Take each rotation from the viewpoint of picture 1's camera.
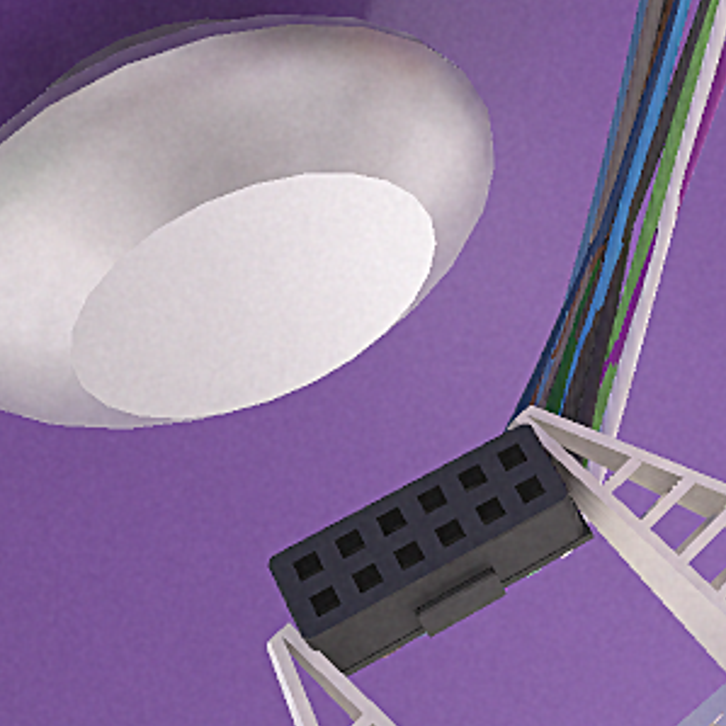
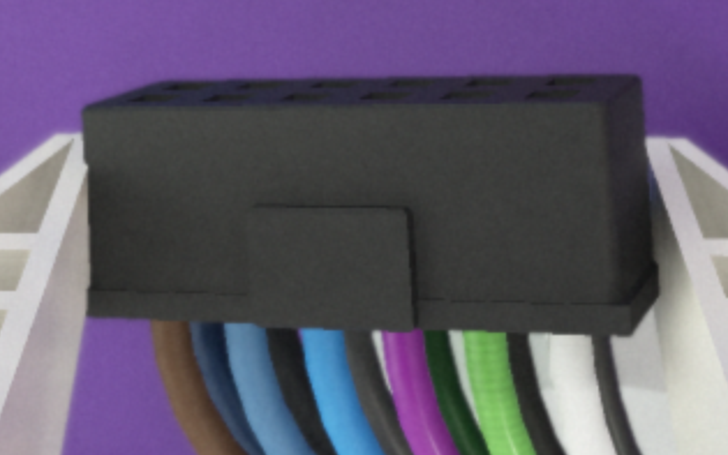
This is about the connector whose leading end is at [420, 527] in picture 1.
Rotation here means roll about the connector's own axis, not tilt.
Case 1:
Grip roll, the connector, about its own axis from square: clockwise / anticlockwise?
clockwise

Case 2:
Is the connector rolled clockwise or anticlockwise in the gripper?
clockwise
